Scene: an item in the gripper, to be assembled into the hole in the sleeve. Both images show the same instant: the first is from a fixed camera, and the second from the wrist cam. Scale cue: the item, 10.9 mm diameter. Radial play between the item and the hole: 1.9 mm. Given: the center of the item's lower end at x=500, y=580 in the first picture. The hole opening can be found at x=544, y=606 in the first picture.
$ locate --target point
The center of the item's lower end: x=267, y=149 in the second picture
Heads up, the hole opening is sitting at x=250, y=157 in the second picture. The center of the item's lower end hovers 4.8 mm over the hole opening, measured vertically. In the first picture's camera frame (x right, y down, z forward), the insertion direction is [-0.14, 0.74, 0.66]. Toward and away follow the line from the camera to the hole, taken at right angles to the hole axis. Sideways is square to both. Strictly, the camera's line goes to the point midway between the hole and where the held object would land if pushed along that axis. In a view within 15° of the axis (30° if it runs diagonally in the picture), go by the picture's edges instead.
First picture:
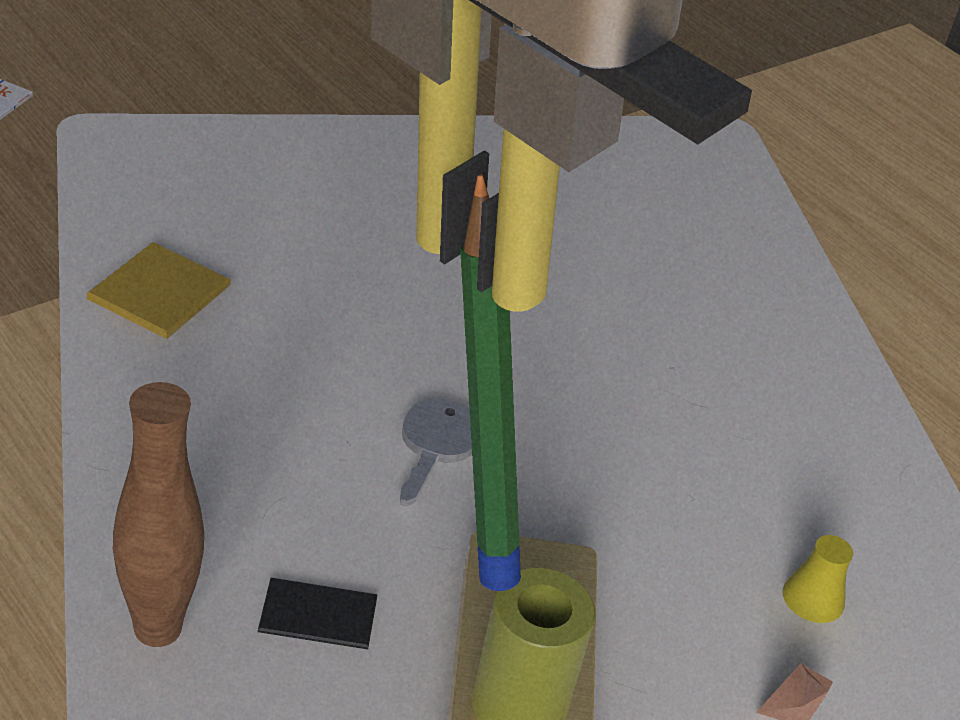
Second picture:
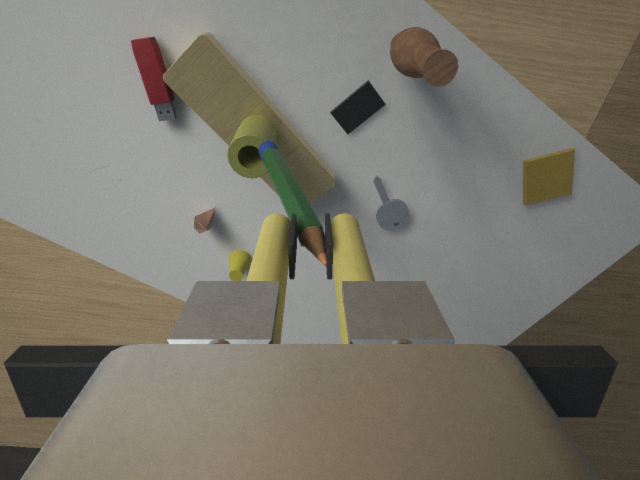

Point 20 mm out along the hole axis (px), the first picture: x=557, y=556

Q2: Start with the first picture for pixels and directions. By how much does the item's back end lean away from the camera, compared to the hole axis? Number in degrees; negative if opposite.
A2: 8
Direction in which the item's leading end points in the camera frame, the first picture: [0.05, 0.85, 0.52]

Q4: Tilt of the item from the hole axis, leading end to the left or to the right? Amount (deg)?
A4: Right, 12°
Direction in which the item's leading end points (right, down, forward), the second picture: [-0.26, -0.51, 0.82]
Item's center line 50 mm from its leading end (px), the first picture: x=492, y=421
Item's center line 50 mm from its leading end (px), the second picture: x=285, y=184
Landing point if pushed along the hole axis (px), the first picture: x=497, y=592
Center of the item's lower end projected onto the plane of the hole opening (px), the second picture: x=268, y=146

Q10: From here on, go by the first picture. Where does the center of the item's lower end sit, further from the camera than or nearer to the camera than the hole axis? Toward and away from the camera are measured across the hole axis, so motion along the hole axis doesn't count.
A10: Further

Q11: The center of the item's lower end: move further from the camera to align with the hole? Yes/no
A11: No

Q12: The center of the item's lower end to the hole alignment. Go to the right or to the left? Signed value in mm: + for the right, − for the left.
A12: 13.0

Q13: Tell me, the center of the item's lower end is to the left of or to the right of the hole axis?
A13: Left

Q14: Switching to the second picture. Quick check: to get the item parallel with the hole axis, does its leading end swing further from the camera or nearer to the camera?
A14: Nearer
